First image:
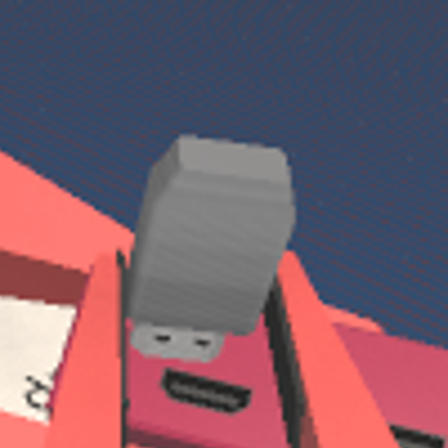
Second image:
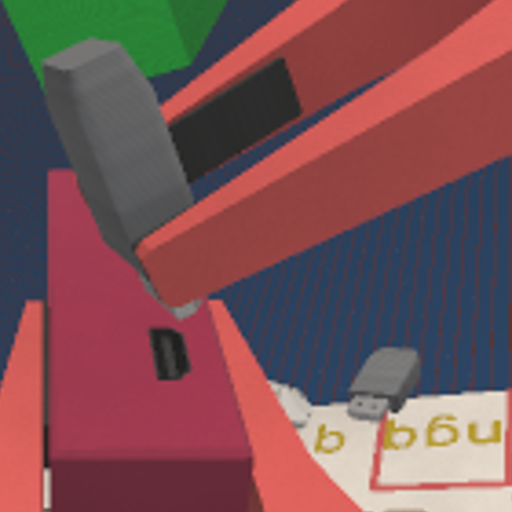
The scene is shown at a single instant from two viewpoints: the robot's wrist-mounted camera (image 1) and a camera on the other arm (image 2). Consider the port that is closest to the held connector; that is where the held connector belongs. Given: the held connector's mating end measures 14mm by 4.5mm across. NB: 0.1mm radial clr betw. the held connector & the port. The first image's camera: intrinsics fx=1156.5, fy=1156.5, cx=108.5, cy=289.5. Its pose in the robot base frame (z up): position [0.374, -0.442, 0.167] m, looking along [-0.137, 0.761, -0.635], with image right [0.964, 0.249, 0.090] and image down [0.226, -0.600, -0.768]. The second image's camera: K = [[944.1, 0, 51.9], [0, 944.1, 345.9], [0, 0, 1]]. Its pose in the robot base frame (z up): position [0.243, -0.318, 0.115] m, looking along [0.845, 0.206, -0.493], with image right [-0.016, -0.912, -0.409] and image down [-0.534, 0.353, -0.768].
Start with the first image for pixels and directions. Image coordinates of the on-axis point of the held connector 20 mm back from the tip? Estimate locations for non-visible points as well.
(204, 253)

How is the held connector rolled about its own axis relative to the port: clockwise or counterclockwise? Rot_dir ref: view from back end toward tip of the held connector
counterclockwise

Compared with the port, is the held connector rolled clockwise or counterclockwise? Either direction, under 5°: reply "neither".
counterclockwise

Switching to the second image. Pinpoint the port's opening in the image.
(169, 352)

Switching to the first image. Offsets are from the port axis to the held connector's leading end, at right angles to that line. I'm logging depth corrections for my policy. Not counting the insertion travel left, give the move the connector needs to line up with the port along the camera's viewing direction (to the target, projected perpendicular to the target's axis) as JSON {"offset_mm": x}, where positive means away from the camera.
{"offset_mm": -1.3}

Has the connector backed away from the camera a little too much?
Yes

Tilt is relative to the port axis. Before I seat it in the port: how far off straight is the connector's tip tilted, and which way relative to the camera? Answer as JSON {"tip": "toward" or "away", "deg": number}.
{"tip": "toward", "deg": 22}

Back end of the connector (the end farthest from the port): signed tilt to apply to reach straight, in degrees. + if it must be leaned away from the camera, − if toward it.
-22°

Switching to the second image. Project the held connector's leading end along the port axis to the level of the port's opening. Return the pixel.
(170, 372)

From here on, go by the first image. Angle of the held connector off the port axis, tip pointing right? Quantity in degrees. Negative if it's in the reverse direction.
-8

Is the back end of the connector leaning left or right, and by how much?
Right, 8°

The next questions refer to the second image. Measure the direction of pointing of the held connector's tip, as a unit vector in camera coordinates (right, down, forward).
[0.39, 0.82, 0.41]

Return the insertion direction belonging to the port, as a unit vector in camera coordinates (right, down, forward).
[0.00, 0.85, 0.53]

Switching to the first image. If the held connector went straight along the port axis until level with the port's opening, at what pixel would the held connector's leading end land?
(172, 381)

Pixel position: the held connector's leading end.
(174, 349)

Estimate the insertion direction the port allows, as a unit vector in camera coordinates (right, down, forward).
[0.02, 0.46, 0.89]

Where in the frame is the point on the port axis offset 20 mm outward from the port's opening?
(212, 341)

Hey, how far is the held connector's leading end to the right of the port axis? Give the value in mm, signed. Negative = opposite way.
-5.5

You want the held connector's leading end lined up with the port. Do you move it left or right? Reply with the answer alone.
right

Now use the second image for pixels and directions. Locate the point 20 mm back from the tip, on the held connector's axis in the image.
(126, 173)

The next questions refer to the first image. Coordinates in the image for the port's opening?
(204, 392)

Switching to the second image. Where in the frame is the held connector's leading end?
(175, 299)

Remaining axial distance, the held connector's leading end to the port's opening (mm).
12.6 mm

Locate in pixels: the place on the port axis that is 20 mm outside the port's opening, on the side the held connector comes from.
(178, 235)
